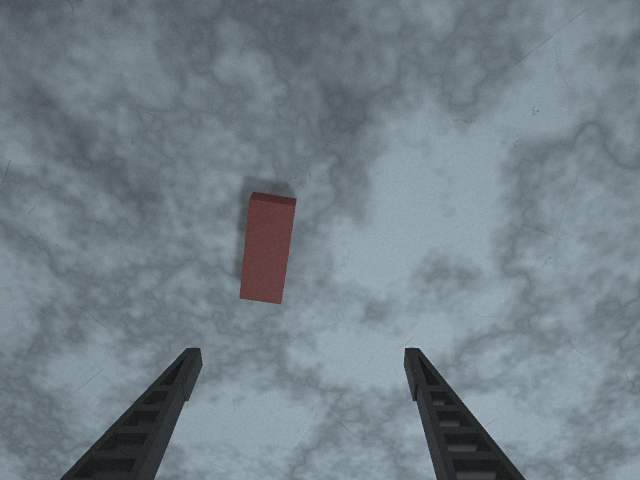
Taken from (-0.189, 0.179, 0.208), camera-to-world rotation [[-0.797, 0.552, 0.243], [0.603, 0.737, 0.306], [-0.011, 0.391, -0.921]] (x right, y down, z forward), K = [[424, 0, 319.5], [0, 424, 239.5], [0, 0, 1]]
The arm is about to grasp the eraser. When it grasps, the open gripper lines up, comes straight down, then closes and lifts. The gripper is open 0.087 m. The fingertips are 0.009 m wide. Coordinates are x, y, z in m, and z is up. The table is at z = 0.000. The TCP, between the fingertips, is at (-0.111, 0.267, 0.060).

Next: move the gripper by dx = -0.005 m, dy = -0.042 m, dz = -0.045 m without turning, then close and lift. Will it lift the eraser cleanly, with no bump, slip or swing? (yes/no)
no

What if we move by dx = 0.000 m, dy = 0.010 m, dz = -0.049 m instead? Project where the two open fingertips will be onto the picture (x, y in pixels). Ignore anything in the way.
(238, 310) and (398, 310)

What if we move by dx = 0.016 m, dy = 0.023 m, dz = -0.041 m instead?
(230, 349) and (390, 349)

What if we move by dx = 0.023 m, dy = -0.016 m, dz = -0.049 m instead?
(174, 300) and (335, 299)

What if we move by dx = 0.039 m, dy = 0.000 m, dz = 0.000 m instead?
(139, 397) and (331, 398)
